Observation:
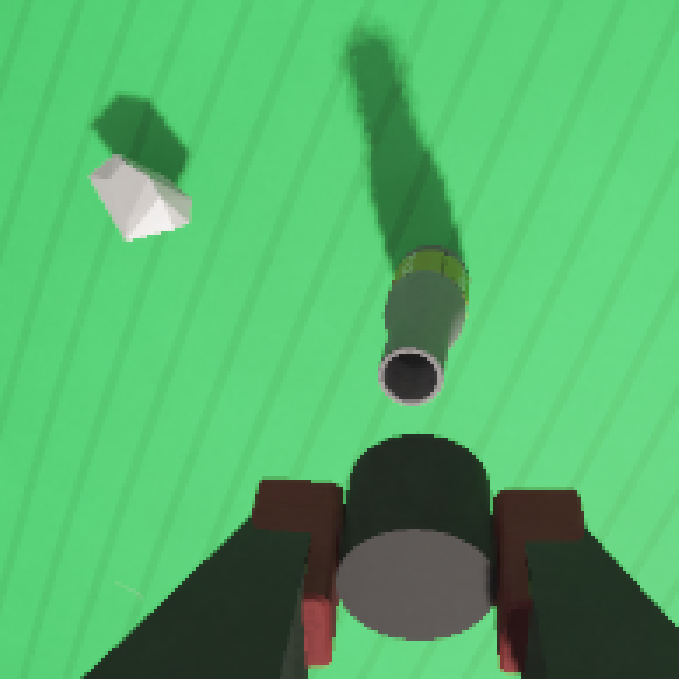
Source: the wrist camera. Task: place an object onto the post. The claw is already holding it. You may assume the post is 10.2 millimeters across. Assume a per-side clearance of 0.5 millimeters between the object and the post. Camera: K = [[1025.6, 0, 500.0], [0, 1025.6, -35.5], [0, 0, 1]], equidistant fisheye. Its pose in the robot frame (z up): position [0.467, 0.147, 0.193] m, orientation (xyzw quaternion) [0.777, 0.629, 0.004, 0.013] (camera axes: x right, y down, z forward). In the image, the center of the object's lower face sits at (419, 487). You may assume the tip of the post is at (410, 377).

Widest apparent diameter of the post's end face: 67 px
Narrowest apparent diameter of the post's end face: 58 px
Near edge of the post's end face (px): (416, 347)
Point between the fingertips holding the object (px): (418, 520)
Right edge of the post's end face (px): (443, 383)
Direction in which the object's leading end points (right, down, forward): [-0.05, -0.14, 0.99]
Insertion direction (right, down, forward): [0.01, -0.03, 1.00]
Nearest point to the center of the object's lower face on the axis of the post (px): (376, 526)
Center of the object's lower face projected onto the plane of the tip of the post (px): (443, 344)

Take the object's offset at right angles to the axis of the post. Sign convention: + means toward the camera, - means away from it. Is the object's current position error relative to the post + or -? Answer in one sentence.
The error is +.

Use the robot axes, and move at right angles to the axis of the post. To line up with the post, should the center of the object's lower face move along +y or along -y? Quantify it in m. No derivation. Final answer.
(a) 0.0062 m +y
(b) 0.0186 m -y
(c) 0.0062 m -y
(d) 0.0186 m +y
c

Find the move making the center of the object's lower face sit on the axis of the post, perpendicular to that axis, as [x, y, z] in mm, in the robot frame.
[4.4, -6.2, 0.0]

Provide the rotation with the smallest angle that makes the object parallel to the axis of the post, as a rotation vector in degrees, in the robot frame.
[2, -7, 0]

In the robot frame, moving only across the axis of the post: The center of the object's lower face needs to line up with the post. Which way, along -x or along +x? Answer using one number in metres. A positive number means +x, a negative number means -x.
+0.0044

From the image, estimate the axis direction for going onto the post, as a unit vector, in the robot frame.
[0.00, 0.00, -1.00]

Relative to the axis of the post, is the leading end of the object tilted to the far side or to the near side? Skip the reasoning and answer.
Near side
